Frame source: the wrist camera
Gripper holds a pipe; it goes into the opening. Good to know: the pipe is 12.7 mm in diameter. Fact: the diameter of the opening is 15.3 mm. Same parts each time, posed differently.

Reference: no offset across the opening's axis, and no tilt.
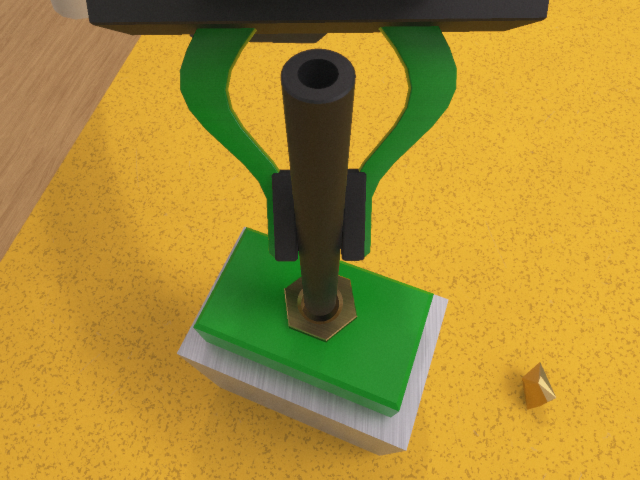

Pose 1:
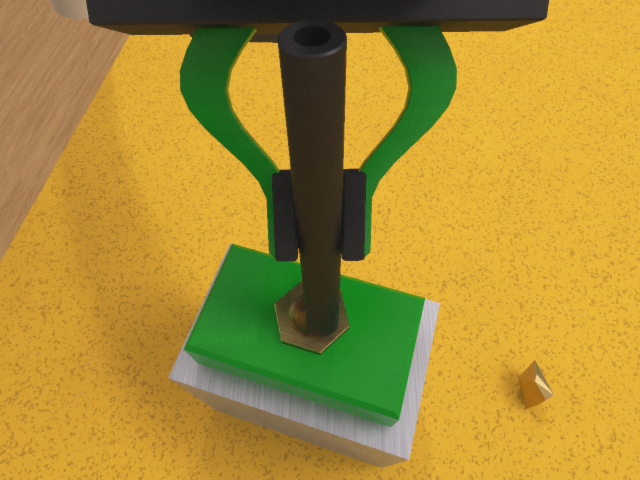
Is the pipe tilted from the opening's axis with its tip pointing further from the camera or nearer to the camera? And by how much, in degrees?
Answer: 8° nearer
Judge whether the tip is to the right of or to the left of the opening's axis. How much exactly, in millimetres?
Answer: 4.2 mm right

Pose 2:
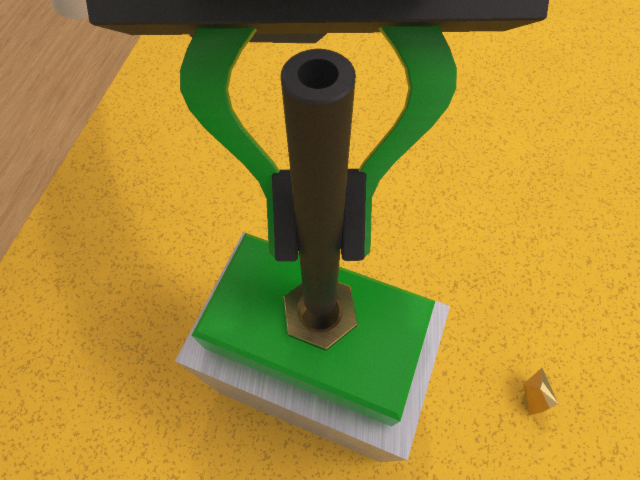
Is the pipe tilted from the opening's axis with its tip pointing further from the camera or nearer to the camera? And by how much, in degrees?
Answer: 0°
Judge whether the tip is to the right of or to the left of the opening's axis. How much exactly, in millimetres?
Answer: 0.0 mm

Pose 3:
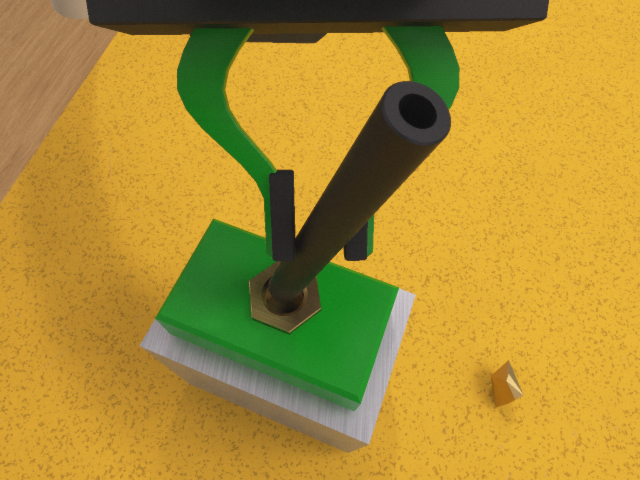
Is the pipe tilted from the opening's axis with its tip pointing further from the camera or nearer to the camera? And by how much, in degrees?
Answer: 8° further

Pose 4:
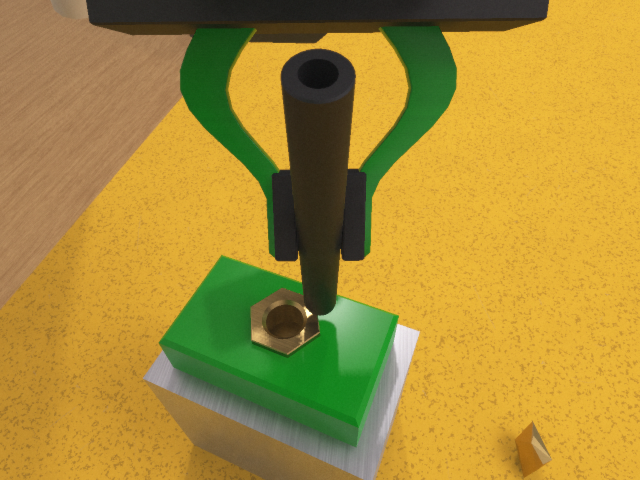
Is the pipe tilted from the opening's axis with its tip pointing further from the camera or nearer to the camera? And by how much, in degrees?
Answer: 14° further
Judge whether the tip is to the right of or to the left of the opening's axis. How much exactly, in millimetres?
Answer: 14.9 mm right

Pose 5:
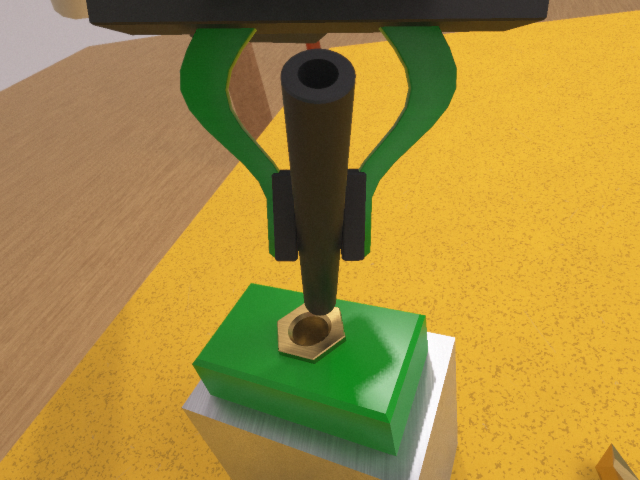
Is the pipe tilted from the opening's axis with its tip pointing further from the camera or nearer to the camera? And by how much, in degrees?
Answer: 27° further
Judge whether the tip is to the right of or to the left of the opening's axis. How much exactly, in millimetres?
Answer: 7.2 mm right

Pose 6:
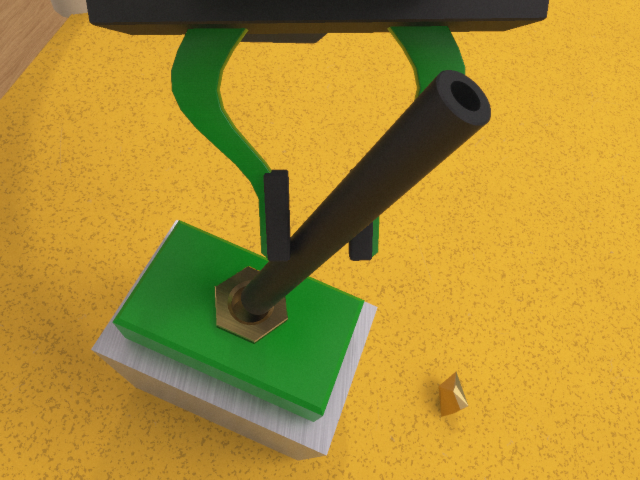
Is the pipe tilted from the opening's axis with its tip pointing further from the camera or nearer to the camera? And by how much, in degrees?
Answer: 2° nearer
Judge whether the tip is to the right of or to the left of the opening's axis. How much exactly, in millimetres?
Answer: 2.0 mm right

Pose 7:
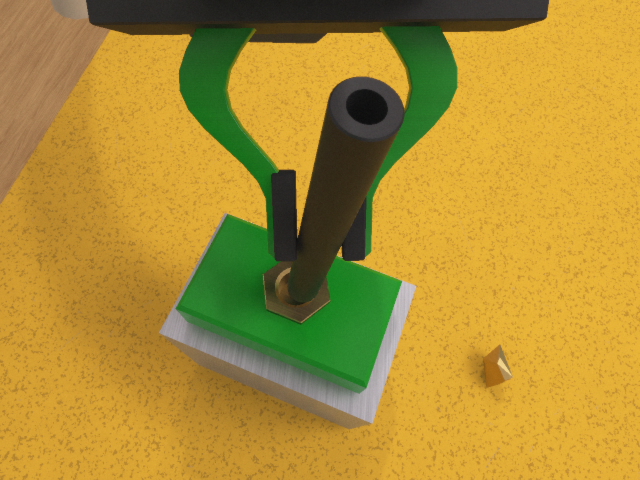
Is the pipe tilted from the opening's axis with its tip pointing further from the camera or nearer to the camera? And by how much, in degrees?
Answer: 3° further
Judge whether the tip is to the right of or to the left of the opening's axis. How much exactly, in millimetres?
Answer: 2.8 mm right
